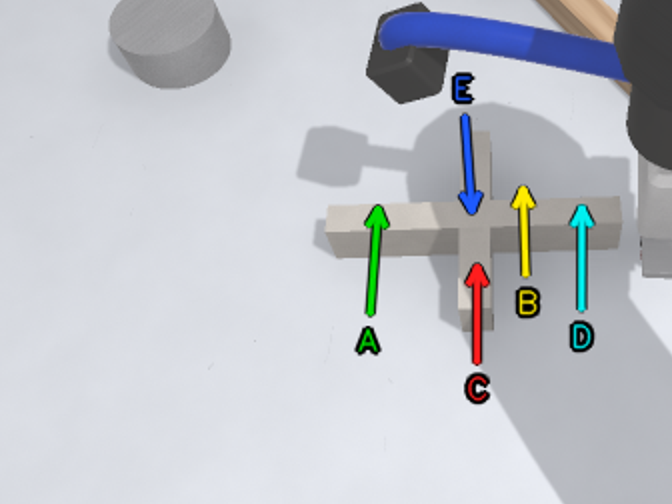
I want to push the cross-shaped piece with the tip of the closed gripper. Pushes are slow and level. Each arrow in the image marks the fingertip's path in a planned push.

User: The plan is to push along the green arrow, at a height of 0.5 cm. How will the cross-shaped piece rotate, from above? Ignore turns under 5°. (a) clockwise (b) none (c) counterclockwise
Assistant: a
